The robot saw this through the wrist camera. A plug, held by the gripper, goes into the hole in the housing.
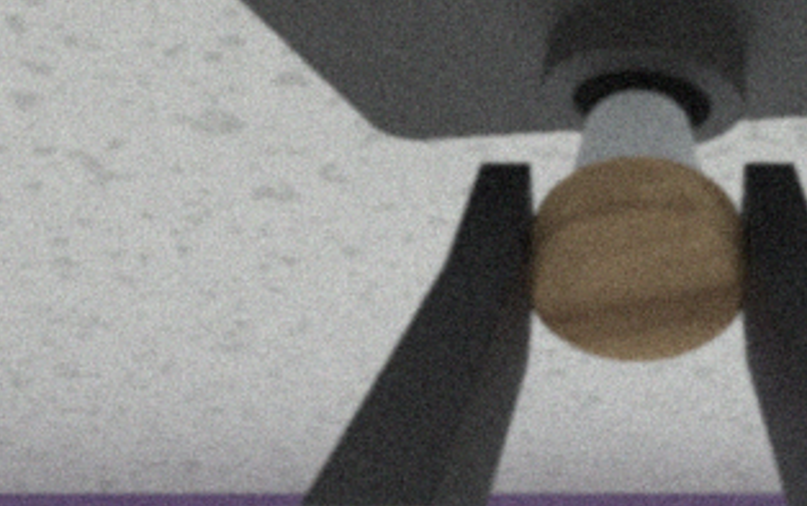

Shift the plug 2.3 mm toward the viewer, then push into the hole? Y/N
No. Tilt the plug's tail end 3 degrees to the left and 23 degrees away from the viewer, pivoting on its tip. Then make that move, and slide it straight in.
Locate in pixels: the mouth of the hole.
(641, 104)
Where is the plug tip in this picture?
(637, 132)
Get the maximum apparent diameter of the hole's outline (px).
141 px
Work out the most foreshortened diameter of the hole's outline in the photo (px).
66 px
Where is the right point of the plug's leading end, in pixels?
(689, 134)
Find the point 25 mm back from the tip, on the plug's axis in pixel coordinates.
(637, 273)
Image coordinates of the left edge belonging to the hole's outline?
(571, 98)
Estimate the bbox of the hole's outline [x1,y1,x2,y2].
[571, 69, 712, 136]
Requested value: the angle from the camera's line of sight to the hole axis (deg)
62 degrees
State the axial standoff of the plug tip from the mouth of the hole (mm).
2.9 mm
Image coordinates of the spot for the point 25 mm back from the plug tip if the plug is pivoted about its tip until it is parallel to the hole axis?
(620, 315)
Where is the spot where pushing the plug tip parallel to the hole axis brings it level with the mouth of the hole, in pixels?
(639, 112)
